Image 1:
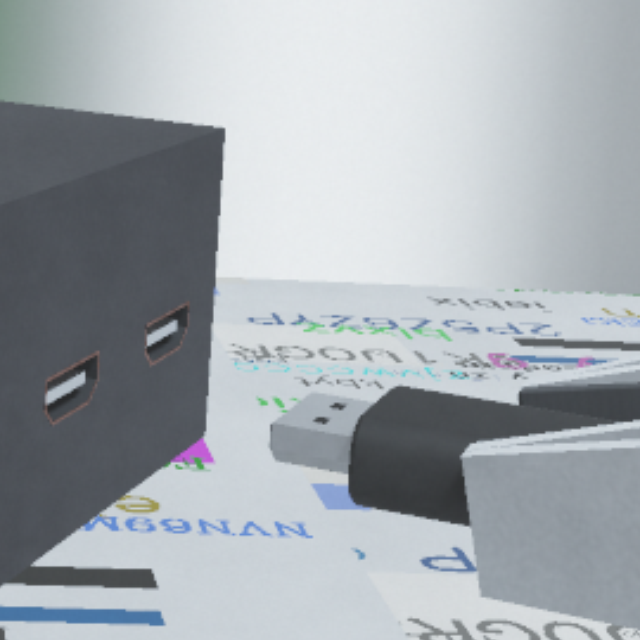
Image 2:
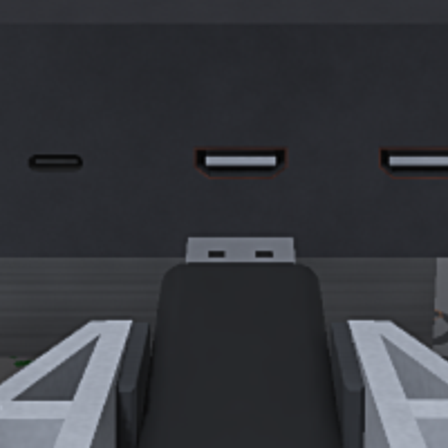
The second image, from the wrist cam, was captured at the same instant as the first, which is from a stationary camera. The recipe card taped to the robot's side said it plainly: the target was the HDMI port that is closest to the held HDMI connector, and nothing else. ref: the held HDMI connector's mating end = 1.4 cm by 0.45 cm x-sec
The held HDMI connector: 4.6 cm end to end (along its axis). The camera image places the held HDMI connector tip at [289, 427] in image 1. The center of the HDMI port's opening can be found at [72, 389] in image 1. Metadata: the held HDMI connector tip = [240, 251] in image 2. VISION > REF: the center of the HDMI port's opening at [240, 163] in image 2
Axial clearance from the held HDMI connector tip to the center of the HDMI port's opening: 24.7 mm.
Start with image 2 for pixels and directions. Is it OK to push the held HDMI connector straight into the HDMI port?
Yes. It's lined up and straight, so push it straight in.
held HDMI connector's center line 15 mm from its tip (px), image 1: [430, 452]
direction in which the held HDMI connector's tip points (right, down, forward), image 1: [-0.91, -0.08, 0.40]
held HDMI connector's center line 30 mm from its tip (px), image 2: [240, 418]
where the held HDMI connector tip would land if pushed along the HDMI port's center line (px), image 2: [240, 163]
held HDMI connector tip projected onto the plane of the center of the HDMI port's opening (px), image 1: [72, 389]
